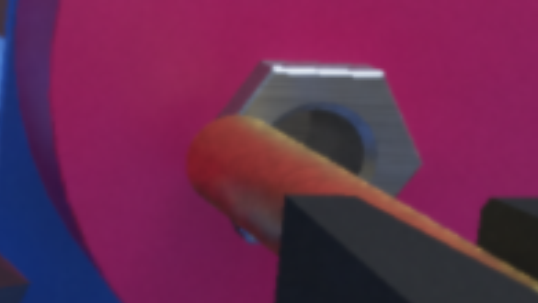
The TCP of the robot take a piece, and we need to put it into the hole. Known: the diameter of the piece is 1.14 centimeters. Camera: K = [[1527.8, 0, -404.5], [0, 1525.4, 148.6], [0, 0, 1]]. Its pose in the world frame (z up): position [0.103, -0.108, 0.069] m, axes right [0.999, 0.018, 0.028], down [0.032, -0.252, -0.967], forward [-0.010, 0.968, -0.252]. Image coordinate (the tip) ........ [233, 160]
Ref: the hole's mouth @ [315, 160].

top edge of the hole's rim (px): [321, 111]
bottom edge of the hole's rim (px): [309, 208]
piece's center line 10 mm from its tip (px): [266, 183]
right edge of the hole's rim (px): [367, 161]
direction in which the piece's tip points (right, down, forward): [0.02, -0.25, 0.97]
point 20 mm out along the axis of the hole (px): [384, 207]
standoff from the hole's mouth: 1.5 mm
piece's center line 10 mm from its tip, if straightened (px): [261, 182]
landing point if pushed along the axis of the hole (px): [229, 157]
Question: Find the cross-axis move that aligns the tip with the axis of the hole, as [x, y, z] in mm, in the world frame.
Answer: [10.2, -0.6, 0.2]
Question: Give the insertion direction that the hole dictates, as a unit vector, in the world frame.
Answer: [0.06, 1.00, 0.00]
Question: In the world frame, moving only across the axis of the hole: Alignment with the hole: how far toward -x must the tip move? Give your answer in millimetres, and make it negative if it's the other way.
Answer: -10.2
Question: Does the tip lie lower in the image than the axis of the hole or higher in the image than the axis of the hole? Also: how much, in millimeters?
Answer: higher, 0.1 mm
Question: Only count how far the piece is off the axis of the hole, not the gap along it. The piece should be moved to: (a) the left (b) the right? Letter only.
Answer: b
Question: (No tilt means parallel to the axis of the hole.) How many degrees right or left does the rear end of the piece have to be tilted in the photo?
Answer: 3° left.
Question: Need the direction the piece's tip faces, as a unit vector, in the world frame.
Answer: [0.01, 1.00, 0.00]
